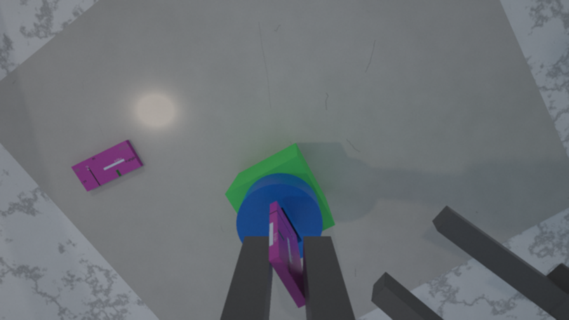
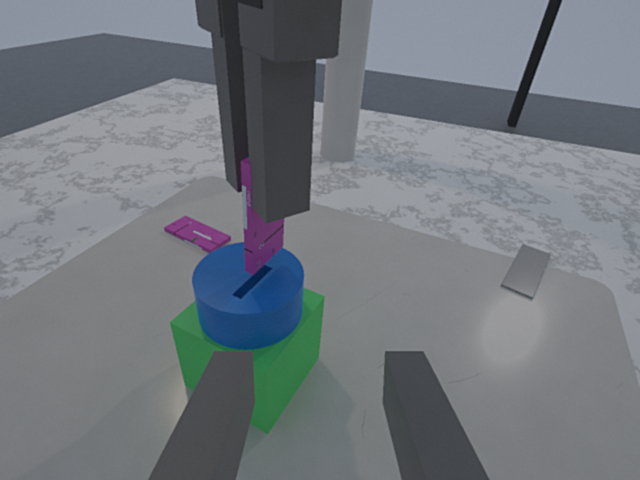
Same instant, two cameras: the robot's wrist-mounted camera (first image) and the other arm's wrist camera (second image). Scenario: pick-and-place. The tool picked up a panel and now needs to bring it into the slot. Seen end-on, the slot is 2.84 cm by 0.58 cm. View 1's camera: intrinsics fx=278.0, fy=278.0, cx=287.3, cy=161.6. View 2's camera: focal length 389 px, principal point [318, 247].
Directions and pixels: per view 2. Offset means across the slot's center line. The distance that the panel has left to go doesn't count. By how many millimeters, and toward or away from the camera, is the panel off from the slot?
6.9 mm away from the camera.

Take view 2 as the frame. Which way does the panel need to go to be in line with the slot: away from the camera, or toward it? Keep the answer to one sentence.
It needs to go toward the camera.

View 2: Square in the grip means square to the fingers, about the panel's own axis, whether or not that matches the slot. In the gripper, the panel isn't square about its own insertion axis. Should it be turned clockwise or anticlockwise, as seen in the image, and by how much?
clockwise, 27.6°

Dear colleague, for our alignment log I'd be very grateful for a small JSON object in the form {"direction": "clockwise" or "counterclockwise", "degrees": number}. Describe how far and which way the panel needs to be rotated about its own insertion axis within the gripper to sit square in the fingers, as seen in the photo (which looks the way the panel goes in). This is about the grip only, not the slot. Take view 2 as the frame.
{"direction": "clockwise", "degrees": 27.6}

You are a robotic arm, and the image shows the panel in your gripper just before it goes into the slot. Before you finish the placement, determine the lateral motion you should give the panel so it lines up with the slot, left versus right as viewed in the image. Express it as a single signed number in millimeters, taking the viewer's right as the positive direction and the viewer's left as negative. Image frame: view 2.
-6.6 mm

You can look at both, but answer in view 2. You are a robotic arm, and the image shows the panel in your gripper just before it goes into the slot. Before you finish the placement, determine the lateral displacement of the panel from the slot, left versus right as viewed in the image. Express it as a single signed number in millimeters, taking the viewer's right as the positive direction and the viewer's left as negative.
+6.6 mm

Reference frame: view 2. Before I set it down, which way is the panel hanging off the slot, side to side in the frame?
Right

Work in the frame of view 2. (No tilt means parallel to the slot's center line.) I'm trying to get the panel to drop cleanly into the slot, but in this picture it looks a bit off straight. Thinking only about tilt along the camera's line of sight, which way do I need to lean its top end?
Away from the camera

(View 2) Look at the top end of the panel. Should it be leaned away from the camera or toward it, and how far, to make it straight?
Away from the camera, 3.4 degrees
